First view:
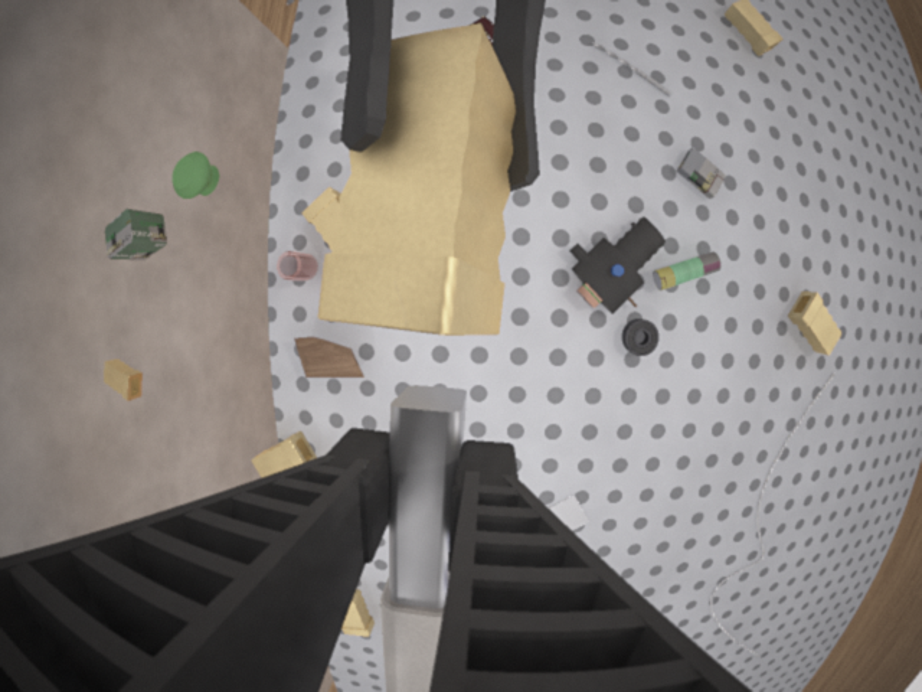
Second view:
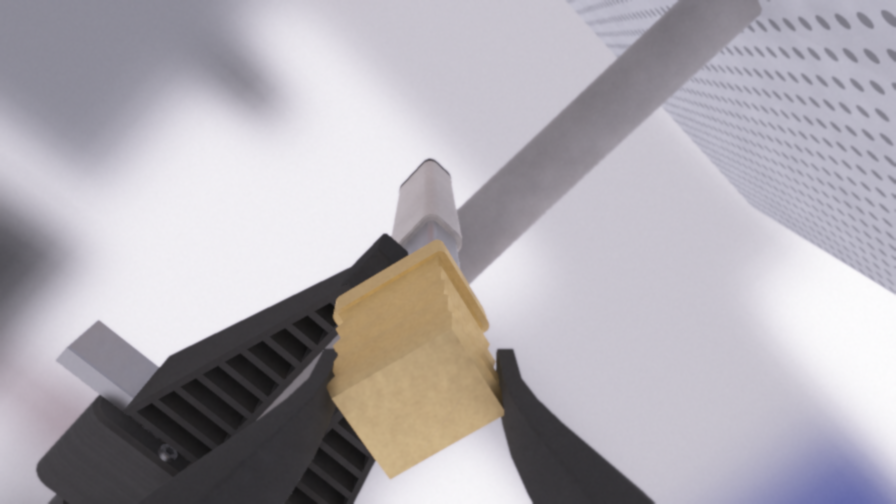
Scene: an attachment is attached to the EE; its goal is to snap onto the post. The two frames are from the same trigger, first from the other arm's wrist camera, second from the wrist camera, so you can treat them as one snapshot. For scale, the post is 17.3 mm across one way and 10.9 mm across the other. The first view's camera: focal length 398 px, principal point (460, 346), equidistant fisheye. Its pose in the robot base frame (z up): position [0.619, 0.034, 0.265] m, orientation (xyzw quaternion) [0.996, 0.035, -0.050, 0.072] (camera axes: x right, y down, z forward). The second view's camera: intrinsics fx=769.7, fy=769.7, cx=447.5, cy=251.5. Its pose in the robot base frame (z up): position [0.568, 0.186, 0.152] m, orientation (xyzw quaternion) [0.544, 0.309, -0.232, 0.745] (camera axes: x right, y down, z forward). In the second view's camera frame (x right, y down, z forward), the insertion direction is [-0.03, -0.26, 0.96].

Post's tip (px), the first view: (432, 396)
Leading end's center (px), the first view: (418, 327)
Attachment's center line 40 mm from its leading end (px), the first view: (447, 102)
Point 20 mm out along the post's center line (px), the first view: (439, 275)
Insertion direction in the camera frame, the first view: [-0.07, 0.99, 0.10]
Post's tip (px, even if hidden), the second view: (424, 294)
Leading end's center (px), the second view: (410, 306)
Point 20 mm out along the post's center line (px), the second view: (423, 324)
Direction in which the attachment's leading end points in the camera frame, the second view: [-0.08, -0.27, 0.96]
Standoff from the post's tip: 11.3 mm
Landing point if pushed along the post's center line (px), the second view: (411, 290)
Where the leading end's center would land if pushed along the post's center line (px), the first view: (414, 397)

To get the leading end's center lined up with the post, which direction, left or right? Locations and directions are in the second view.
Right

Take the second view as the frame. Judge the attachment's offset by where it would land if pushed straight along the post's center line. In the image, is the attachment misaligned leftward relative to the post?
Yes

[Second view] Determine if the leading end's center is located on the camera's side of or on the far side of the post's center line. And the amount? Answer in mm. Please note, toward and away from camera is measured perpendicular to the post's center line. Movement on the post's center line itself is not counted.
Camera's side, 0.9 mm

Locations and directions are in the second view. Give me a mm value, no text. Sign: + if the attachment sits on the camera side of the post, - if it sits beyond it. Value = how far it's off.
0.9

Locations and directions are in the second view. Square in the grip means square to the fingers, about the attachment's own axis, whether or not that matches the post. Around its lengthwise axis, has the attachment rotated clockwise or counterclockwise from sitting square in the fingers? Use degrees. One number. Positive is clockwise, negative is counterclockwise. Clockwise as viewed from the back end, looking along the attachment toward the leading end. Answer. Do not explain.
-31

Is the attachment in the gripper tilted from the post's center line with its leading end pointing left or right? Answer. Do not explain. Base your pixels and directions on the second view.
Left

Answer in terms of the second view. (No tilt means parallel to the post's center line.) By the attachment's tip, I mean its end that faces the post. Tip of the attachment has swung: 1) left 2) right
1

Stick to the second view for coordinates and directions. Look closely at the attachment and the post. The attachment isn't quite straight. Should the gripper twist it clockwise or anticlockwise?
anticlockwise

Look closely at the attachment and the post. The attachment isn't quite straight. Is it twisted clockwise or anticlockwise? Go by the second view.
clockwise

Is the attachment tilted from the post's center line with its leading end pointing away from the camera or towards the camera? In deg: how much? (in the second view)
0 degrees
